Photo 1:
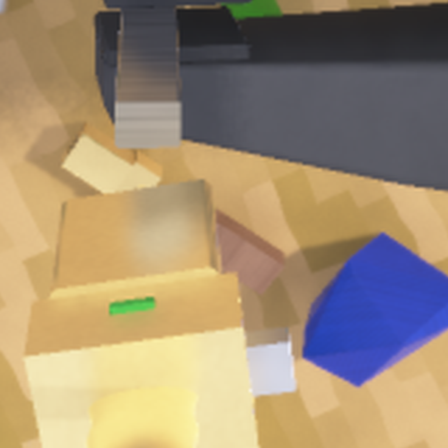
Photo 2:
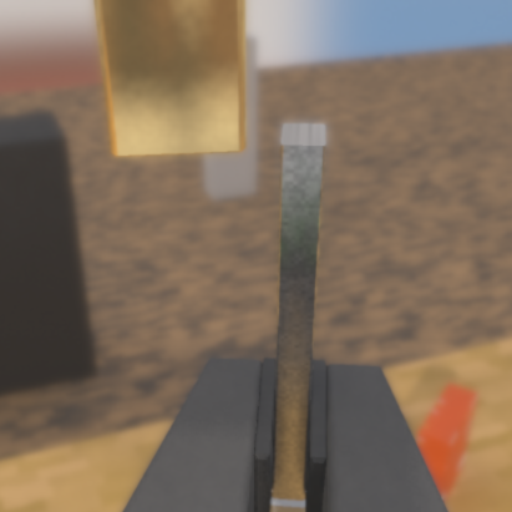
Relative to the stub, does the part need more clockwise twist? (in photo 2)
Yes.

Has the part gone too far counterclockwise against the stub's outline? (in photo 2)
Yes

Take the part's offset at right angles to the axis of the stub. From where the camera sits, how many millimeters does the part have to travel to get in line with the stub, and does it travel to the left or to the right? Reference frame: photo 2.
11.5 mm, to the right

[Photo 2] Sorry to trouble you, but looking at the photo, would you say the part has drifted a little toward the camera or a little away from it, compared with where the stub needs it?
away
